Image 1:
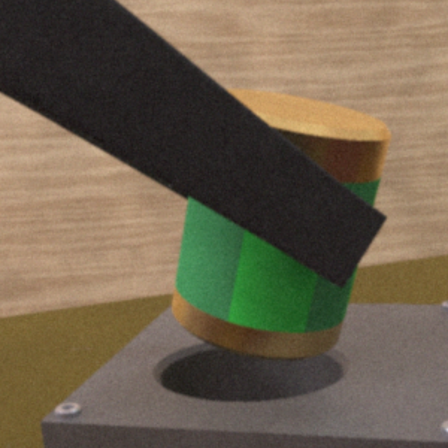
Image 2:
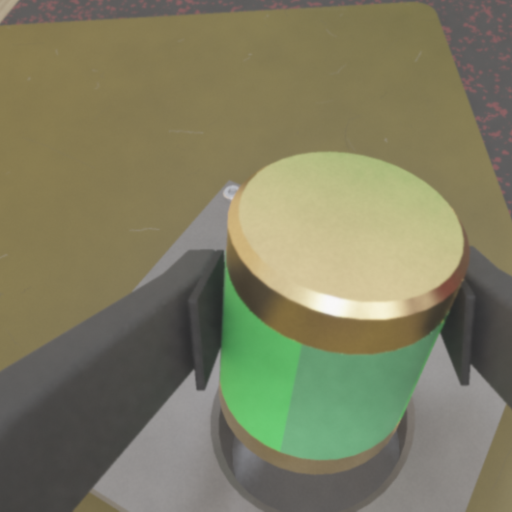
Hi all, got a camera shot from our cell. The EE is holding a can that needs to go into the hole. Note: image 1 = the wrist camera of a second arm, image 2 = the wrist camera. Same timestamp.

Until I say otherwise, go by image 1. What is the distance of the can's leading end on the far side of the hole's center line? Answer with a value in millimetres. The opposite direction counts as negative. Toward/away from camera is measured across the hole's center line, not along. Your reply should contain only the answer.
+0.5
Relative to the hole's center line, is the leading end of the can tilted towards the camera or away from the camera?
Away
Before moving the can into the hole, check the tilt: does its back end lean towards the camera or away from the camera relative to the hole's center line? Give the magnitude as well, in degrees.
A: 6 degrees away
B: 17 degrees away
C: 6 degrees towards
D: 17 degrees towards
C
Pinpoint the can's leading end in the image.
(254, 325)
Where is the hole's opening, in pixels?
(250, 365)
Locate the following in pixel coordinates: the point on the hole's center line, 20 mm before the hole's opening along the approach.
(248, 300)
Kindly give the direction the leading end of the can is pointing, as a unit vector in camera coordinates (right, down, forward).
[-0.17, 0.88, 0.45]
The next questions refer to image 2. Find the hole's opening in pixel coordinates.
(313, 412)
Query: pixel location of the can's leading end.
(311, 390)
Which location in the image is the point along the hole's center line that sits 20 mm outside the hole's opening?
(310, 384)
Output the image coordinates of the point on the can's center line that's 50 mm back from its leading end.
(343, 258)
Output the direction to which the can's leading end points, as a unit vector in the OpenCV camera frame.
[-0.17, 0.72, 0.67]
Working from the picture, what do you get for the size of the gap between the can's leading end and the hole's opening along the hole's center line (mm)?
12.2 mm
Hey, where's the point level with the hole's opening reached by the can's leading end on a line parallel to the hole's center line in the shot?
(313, 407)
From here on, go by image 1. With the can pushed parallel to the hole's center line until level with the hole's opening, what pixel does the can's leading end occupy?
(256, 365)
